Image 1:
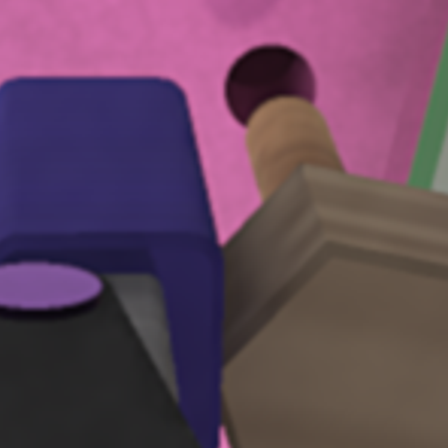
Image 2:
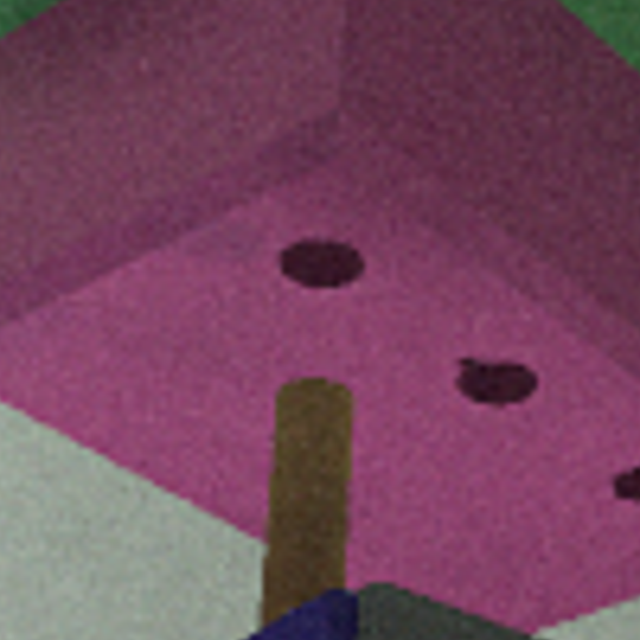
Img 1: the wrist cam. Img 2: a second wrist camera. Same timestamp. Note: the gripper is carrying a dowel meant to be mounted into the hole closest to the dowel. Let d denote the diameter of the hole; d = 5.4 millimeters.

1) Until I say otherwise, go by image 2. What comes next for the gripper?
It's lined up and straight, so slide it straight in.
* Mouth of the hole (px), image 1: [270, 89]
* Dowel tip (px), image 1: [287, 138]
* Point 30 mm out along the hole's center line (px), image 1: [325, 255]
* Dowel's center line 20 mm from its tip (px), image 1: [326, 255]
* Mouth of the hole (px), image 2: [321, 264]
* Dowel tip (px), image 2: [315, 398]
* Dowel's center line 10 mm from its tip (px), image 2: [305, 550]
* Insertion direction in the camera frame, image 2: [0.00, -0.81, 0.58]
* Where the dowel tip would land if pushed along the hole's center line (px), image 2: [323, 264]
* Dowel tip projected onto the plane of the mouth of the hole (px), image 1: [271, 91]
